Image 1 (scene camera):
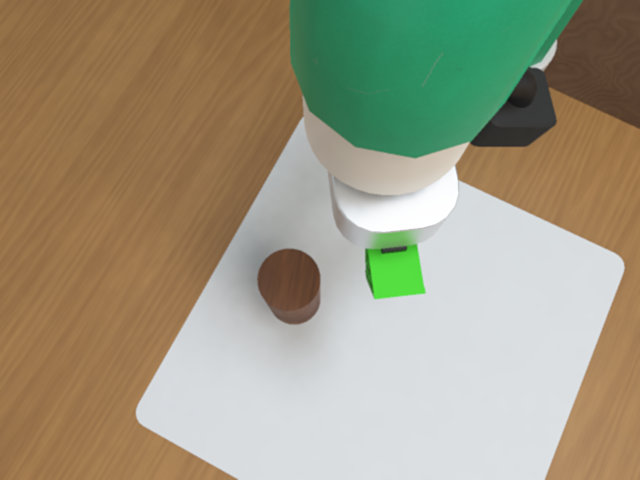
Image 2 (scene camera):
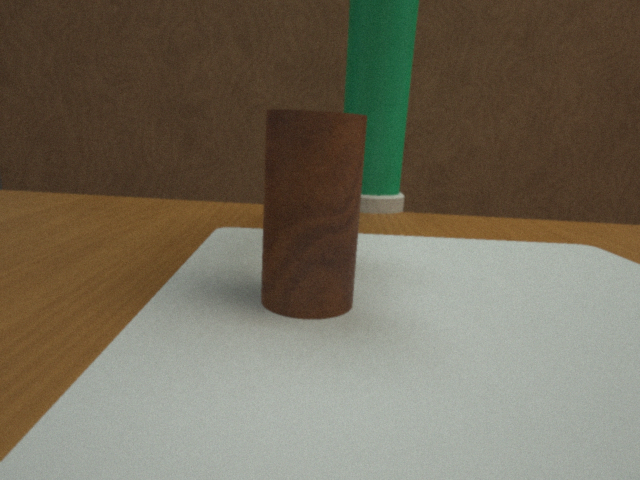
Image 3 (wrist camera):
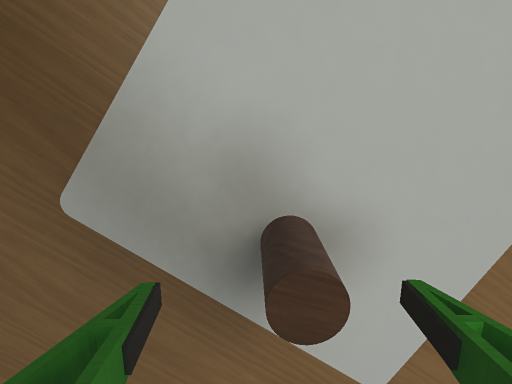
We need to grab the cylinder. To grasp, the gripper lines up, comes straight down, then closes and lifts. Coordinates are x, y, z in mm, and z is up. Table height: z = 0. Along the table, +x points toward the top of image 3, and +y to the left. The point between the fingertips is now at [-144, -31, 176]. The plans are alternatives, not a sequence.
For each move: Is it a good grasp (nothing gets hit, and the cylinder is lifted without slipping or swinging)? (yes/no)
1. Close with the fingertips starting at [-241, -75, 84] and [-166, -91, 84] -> no
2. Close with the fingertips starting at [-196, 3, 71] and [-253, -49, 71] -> no
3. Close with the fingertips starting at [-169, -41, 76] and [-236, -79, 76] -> yes
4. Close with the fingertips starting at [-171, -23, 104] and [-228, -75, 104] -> no
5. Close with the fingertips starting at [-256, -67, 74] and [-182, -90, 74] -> no
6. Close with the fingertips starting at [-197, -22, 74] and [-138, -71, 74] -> no
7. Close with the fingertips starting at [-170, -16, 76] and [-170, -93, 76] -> no
